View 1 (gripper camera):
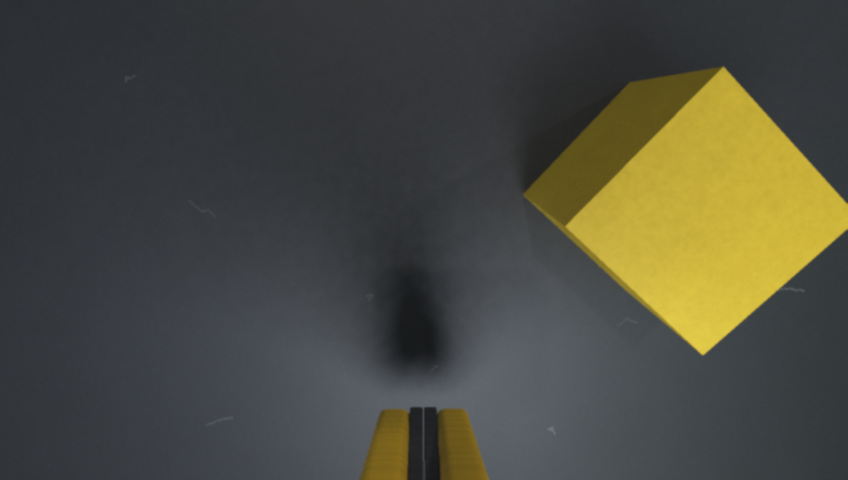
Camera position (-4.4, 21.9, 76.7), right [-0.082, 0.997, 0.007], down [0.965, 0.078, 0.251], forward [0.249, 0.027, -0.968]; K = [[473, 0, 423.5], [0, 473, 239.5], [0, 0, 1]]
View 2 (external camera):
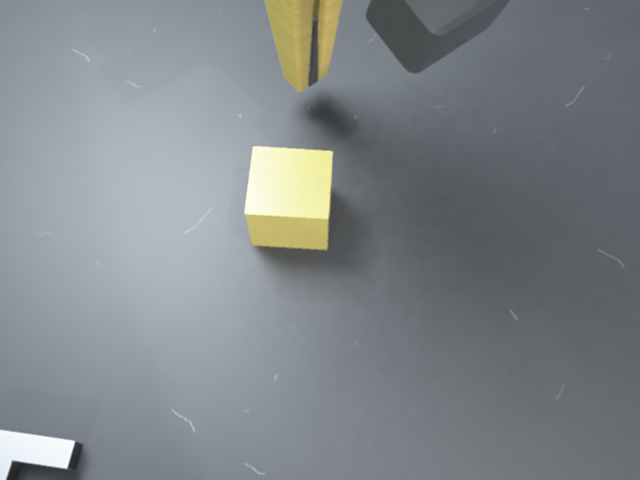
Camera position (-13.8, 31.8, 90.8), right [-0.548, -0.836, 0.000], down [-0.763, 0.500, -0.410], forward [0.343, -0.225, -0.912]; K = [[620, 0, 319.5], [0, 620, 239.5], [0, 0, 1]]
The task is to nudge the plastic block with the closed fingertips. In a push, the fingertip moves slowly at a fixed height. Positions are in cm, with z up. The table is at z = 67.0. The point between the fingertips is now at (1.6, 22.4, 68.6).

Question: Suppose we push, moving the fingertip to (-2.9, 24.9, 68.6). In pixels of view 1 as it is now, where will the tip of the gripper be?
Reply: (584, 218)

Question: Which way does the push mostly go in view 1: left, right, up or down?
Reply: up

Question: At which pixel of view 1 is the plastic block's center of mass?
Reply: (662, 204)

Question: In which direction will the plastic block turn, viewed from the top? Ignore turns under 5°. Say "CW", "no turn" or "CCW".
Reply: CW

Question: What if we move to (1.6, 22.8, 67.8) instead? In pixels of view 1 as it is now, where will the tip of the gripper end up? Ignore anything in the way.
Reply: (441, 410)

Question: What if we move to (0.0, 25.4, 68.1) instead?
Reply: (576, 356)
